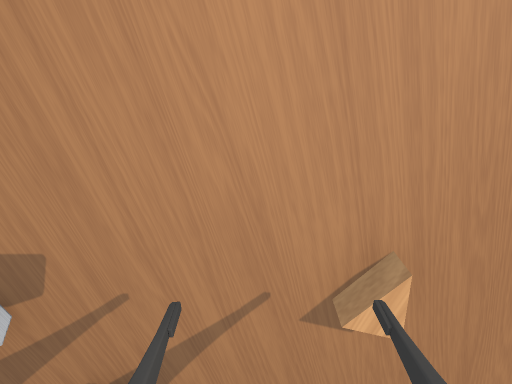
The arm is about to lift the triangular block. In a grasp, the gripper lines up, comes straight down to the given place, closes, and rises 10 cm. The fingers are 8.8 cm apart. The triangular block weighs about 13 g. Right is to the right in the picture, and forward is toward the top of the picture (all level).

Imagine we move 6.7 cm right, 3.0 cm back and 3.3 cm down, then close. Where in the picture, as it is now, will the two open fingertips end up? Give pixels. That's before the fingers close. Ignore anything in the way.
[309, 299] and [451, 297]

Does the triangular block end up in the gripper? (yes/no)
yes
